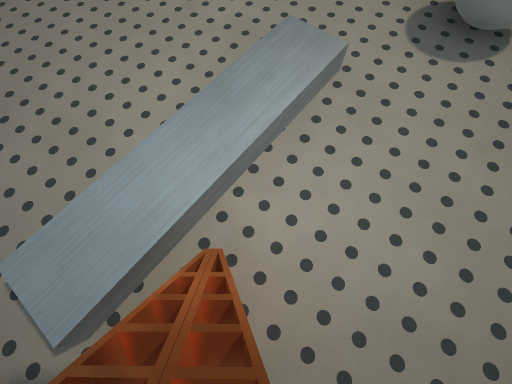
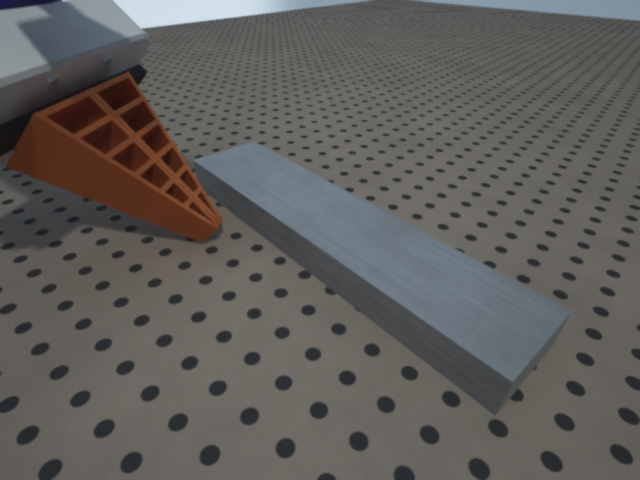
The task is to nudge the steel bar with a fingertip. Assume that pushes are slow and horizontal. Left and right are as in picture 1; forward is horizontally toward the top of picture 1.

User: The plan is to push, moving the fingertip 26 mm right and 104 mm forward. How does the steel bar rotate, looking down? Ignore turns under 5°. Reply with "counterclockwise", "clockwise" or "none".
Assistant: counterclockwise

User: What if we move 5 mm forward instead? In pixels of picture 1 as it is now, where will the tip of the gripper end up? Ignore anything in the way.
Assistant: (215, 249)

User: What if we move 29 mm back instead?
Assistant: (209, 336)

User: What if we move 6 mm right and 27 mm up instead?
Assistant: (217, 251)
